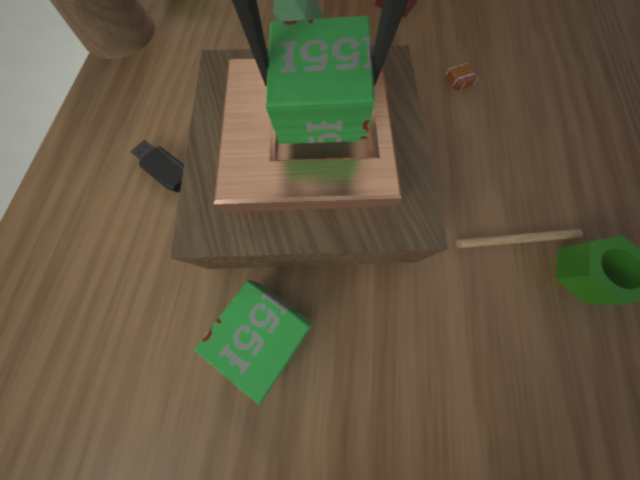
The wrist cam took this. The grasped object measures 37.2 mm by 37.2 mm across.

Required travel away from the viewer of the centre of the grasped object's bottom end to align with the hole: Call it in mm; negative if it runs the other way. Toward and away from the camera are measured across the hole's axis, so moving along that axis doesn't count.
0.4
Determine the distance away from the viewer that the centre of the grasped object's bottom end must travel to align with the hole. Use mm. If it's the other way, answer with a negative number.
0.4
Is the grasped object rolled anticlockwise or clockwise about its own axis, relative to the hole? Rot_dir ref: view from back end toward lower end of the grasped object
Clockwise
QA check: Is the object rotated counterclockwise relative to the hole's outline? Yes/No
No
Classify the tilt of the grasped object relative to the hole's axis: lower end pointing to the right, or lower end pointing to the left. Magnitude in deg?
3° right
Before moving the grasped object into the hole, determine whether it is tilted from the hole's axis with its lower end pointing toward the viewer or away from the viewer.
Away
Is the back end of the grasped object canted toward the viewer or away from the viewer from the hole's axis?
Toward
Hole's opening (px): (322, 114)
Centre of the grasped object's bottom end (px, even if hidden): (322, 106)
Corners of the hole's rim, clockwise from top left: (276, 79), (366, 77), (375, 154), (273, 157)
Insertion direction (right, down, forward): [0.00, 0.28, 0.96]
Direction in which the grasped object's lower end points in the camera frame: [0.06, 0.21, 0.98]
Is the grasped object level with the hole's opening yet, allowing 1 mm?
No
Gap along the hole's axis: 5.0 mm
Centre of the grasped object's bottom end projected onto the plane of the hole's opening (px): (322, 115)
